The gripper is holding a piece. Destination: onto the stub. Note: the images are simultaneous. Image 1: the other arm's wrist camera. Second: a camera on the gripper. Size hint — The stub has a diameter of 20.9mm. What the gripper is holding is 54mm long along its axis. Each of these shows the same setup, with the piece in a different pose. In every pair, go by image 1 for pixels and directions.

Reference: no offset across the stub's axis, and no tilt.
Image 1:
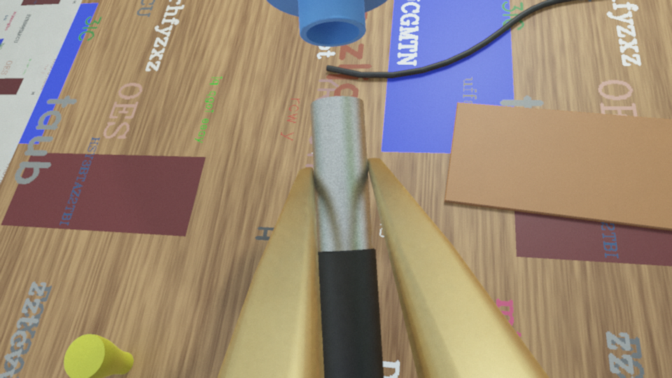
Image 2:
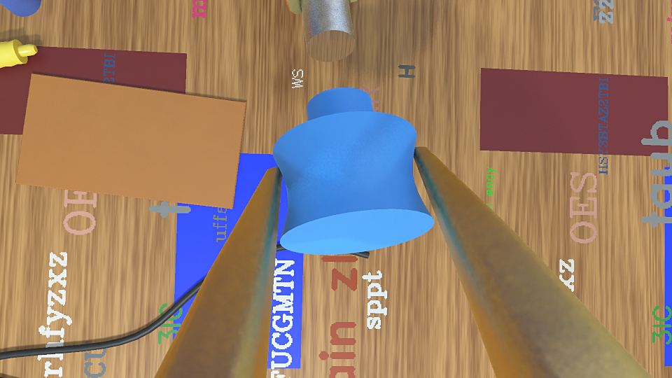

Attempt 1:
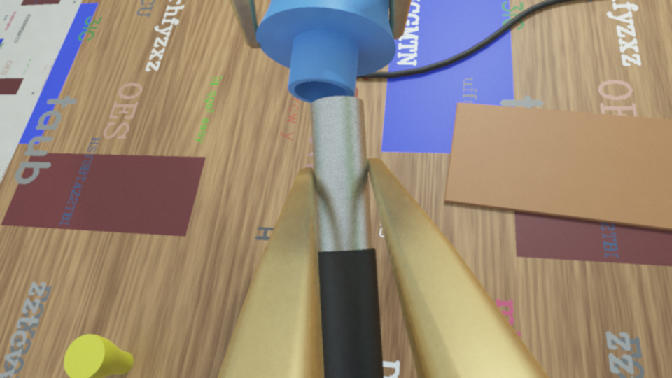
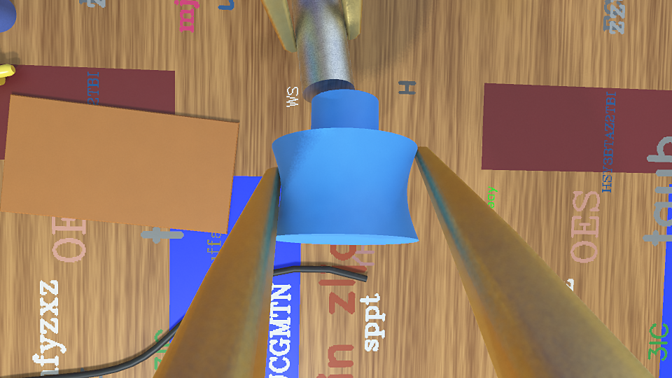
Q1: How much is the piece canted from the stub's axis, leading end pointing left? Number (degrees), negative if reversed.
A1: 9
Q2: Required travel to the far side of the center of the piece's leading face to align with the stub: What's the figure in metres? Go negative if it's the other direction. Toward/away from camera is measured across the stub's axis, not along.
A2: -0.0002
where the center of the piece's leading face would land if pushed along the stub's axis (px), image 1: (321, 105)
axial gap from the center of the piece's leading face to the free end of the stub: 0.0049 m

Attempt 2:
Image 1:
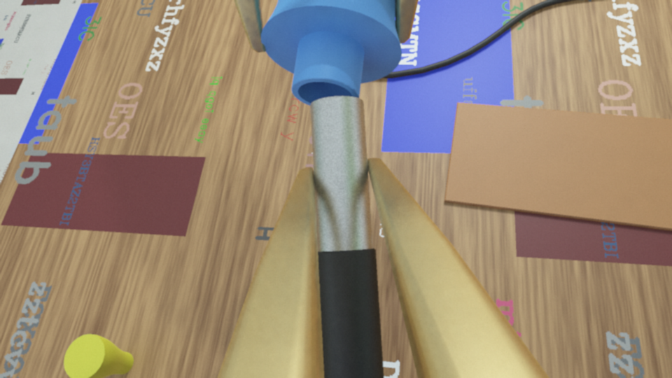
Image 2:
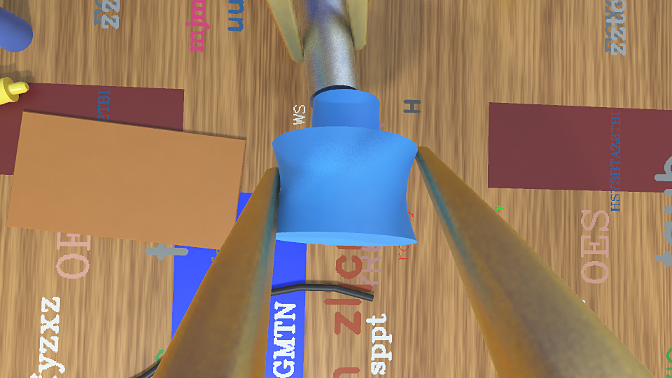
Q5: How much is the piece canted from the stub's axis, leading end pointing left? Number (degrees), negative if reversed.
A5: 10
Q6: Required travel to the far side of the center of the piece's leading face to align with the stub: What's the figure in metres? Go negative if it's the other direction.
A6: 0.0023
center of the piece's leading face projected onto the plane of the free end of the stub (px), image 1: (325, 103)
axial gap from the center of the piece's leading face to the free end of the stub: 0.0031 m

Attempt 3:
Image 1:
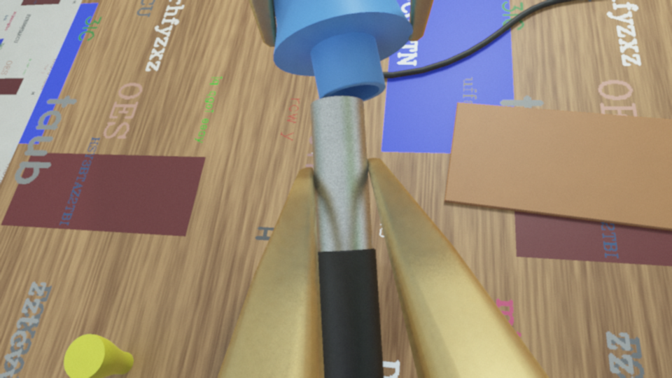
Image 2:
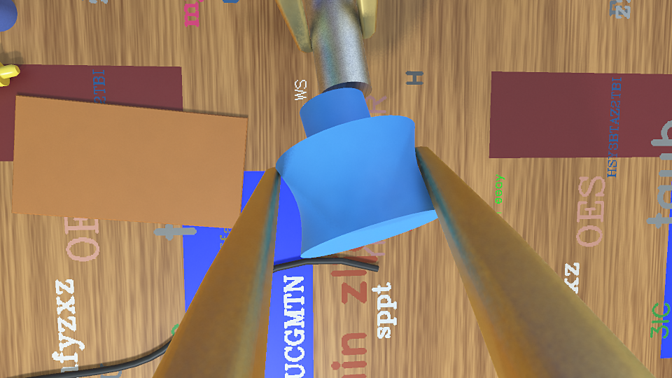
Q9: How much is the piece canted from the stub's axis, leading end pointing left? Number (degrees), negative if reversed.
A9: -8
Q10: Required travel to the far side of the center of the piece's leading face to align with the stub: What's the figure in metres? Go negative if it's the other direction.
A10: -0.0003
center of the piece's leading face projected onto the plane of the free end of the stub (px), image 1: (353, 103)
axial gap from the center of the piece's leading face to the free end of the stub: 0.0033 m

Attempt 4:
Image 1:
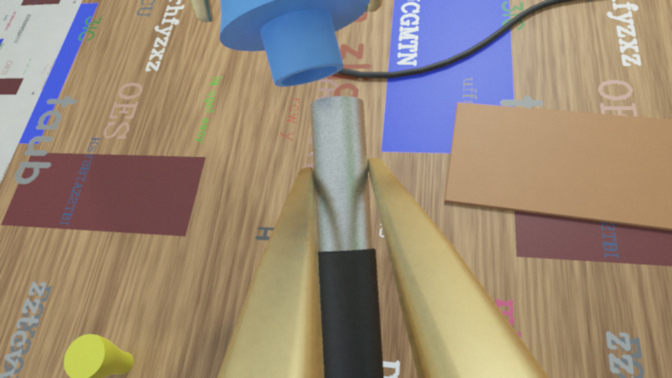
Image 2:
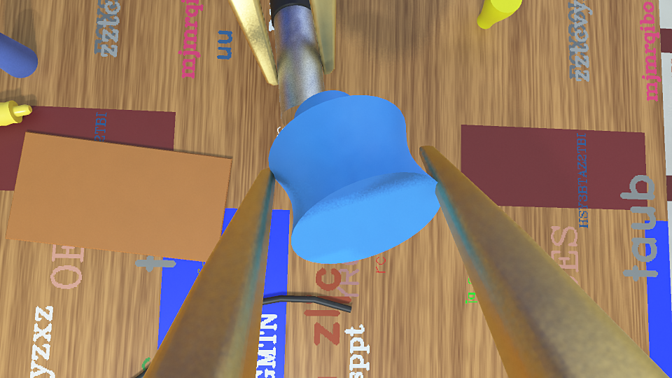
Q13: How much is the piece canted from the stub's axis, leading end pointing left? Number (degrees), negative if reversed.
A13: -12
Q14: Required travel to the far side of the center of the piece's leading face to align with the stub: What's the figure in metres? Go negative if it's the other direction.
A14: 0.0121
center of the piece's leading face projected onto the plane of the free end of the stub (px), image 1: (310, 96)
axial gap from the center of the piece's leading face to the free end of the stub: 0.0076 m

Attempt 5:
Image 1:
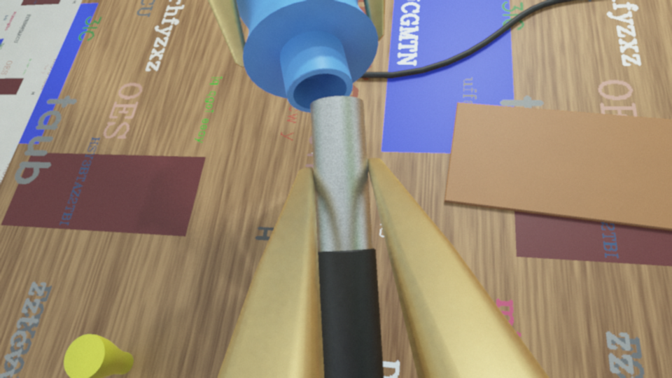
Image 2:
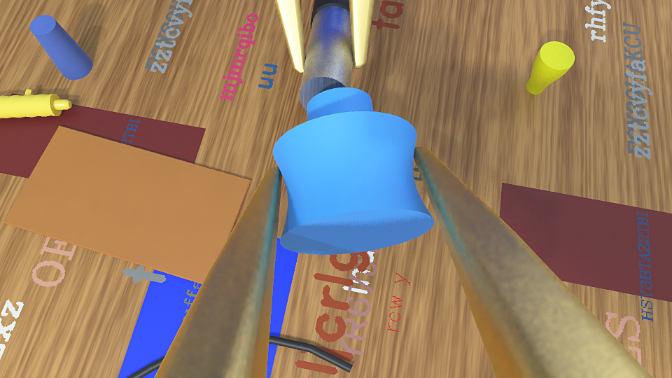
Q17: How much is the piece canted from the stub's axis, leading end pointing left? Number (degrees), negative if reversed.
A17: -8
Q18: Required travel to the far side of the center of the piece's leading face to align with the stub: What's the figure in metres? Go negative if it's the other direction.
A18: 0.0000
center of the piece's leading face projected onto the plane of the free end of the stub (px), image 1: (320, 105)
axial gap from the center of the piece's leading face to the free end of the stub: 0.0051 m
